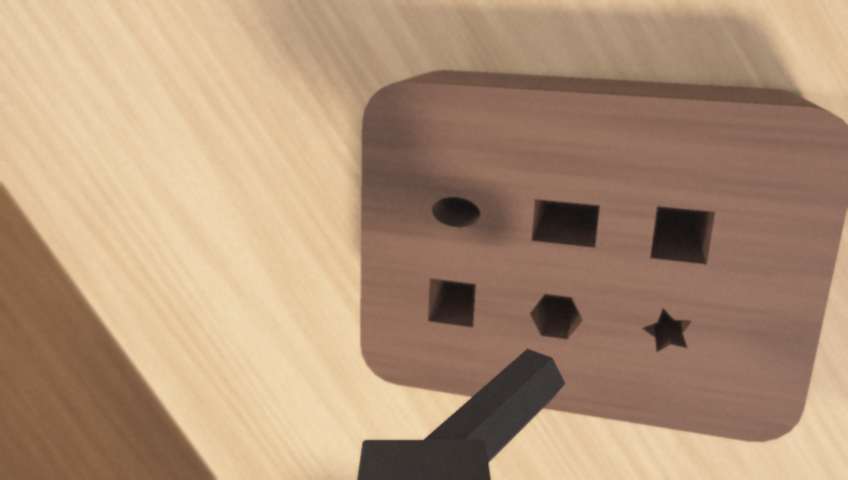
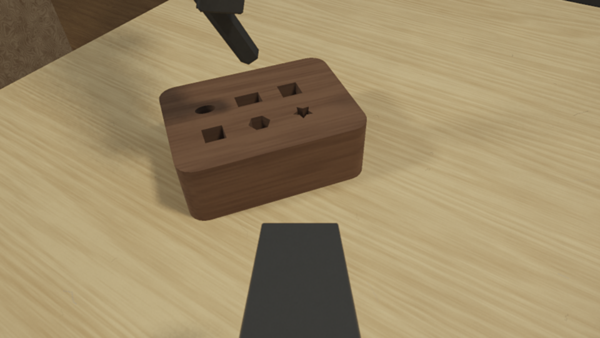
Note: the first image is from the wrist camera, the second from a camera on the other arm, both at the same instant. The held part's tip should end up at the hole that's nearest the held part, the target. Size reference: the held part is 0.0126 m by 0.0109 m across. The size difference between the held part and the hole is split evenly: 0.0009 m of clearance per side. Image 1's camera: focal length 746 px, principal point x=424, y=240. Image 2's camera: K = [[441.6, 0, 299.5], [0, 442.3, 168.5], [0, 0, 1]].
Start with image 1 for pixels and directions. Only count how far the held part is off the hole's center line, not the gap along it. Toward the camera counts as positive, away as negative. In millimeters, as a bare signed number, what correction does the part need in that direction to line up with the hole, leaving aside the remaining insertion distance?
-5.2

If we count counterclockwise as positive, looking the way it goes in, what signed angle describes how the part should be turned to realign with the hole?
-2°

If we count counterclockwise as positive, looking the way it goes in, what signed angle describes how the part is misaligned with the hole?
2°

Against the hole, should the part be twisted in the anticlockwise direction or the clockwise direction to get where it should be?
clockwise

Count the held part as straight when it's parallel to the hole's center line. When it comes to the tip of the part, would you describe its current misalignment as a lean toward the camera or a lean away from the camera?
Toward

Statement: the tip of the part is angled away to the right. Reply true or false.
true

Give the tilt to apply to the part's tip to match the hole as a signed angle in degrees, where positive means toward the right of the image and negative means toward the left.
-23°
